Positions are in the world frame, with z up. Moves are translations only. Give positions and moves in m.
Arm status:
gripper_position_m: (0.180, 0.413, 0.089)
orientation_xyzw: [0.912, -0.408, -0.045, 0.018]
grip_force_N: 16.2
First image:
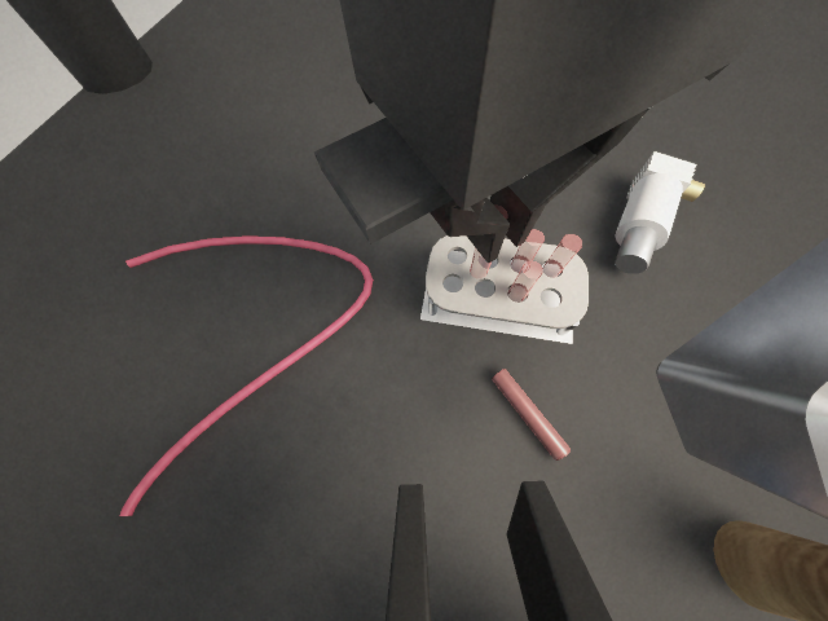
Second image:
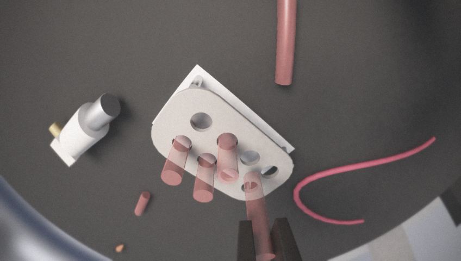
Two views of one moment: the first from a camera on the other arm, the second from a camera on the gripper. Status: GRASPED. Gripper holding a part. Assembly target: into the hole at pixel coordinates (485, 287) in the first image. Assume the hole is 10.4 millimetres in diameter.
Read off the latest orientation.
[0.912, -0.408, -0.045, 0.018]
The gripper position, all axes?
(0.180, 0.413, 0.089)
